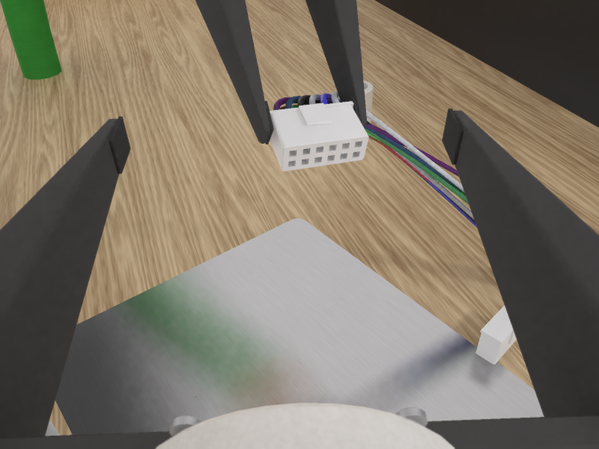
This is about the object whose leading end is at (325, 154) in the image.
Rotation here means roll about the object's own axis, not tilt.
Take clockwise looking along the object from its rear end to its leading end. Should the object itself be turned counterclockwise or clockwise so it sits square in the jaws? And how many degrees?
Counterclockwise, 4°

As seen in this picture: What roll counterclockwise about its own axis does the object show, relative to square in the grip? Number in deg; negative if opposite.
4

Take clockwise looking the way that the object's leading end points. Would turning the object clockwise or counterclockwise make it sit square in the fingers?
Counterclockwise

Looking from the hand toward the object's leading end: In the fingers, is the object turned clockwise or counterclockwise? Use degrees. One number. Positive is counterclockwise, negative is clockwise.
-4
